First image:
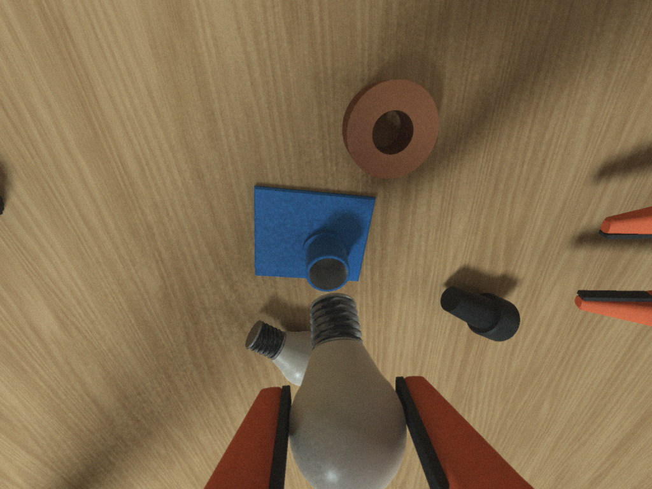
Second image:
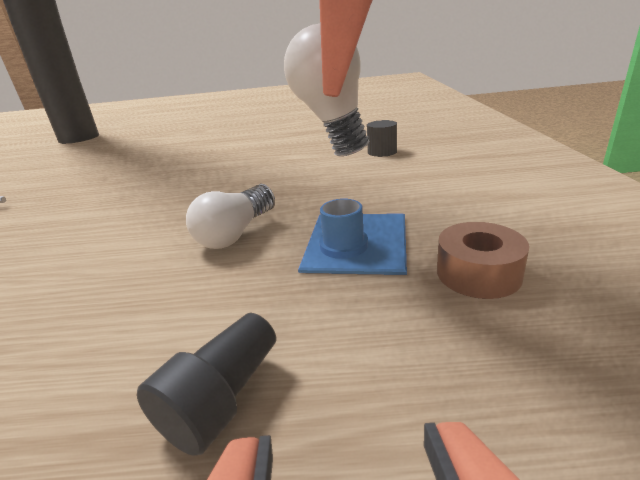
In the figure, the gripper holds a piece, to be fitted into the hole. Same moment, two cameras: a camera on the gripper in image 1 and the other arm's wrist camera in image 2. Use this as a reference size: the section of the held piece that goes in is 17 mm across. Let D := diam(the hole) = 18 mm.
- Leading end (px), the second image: (352, 148)
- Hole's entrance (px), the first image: (328, 274)
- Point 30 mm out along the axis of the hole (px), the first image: (333, 322)
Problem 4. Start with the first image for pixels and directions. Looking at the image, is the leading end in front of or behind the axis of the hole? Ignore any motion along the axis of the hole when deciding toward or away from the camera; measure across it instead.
In front
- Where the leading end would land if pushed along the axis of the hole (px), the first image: (327, 261)
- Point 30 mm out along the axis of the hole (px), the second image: (336, 146)
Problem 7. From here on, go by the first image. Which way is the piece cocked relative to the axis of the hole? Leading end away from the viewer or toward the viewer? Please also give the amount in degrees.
Toward, 16°
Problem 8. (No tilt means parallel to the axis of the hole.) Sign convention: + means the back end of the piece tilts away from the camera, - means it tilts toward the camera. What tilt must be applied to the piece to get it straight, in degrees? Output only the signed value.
-16
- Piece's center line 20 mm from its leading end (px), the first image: (339, 361)
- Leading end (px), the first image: (332, 305)
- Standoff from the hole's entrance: 29 mm
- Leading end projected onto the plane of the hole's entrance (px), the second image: (355, 205)
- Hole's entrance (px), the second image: (341, 207)
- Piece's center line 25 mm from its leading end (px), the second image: (332, 94)
